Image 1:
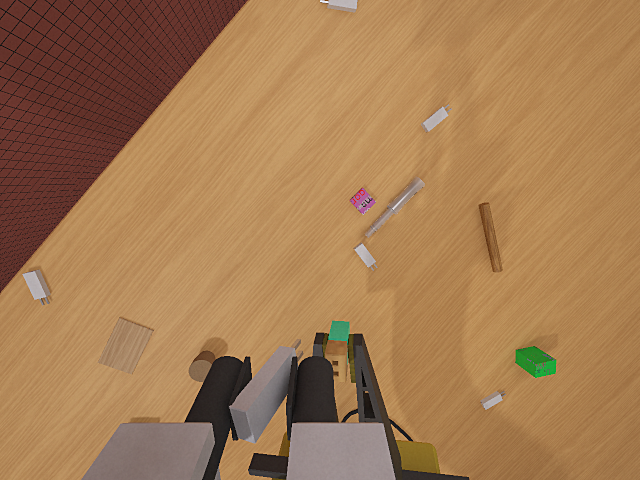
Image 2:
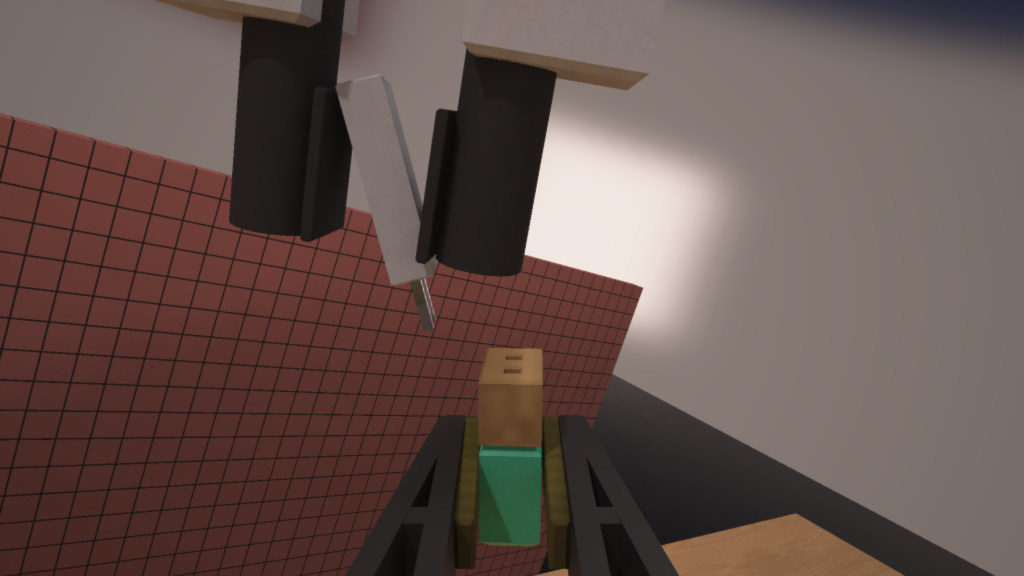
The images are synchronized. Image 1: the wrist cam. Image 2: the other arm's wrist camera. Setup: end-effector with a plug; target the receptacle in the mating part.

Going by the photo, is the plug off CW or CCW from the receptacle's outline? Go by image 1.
It's off 6° CCW.
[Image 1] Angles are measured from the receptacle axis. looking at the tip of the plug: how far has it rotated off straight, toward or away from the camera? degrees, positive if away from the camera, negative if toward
-3°
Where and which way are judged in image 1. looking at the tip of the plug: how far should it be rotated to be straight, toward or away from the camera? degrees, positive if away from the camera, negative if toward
+3°
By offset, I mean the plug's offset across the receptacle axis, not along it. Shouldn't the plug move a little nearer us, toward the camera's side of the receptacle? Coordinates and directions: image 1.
No
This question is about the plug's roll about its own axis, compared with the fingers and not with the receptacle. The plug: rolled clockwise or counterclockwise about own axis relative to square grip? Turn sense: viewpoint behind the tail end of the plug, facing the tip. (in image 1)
Counterclockwise
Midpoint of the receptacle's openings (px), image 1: (335, 368)
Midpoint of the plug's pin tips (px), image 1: (300, 346)
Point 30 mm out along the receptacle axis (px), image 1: (323, 443)
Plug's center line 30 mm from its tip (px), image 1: (253, 409)
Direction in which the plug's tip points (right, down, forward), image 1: [0.39, -0.30, 0.87]
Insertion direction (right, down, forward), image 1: [0.17, -0.32, 0.93]
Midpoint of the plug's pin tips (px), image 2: (429, 324)
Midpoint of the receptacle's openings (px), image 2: (512, 363)
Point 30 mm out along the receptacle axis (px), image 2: (513, 131)
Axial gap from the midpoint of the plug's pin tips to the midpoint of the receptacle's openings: 1.9 mm
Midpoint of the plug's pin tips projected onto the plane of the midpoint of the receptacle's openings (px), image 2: (430, 336)
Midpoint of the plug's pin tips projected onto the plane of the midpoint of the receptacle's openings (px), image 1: (301, 343)
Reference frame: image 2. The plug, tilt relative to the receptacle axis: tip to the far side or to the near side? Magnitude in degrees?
Near side, 2°
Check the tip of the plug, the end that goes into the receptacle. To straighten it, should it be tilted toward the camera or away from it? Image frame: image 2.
Away from it
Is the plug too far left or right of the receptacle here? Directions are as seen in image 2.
left
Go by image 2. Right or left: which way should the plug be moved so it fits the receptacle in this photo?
right
